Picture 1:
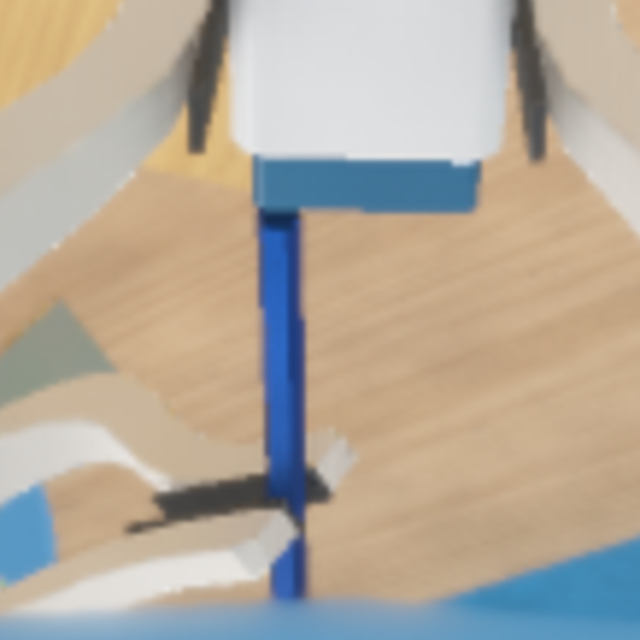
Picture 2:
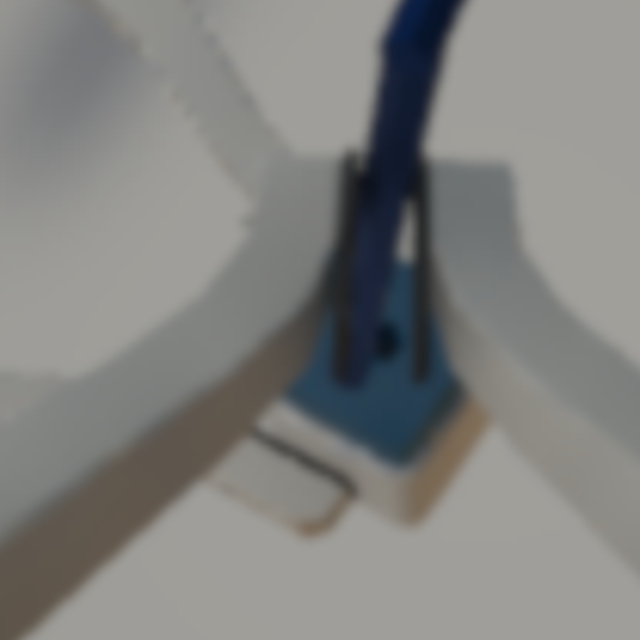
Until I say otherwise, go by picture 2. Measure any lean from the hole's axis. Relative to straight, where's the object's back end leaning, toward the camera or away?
It's leaning toward the camera.
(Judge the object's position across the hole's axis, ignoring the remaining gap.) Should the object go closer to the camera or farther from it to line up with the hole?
Farther
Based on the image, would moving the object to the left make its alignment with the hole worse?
Yes
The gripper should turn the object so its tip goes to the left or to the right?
So the tip goes to the right.
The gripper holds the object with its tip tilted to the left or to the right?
The tip is tilted to the left.
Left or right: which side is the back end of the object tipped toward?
Right
